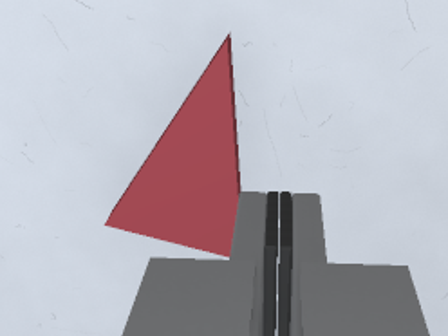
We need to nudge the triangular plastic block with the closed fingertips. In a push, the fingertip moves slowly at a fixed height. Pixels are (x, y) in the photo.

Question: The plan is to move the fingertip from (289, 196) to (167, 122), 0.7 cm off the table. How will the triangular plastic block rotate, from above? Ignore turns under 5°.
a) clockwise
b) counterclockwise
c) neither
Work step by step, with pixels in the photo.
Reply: In the photo, it goes mostly left.
The center of mass is at (192, 173).
The push's line passes above the center of mass.
Pushing left, above the center of mass, turns it counterclockwise.
Answer: b
